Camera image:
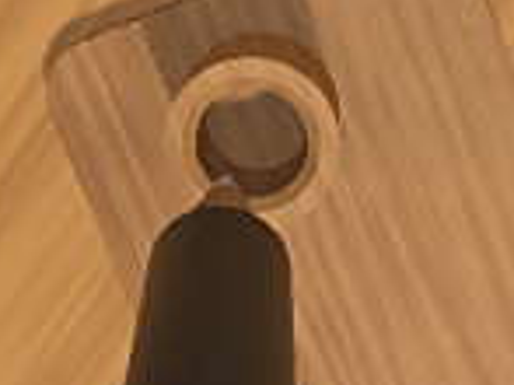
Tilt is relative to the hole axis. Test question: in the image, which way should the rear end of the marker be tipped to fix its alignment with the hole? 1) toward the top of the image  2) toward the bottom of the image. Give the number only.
1
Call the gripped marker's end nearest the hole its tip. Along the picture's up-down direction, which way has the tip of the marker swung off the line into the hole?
Upward
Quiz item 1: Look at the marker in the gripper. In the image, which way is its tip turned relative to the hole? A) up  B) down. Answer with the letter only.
A
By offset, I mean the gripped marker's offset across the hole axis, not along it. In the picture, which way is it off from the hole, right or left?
left
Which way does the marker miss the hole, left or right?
left
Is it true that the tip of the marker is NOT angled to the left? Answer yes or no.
no
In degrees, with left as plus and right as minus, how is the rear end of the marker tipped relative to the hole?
-2.7°
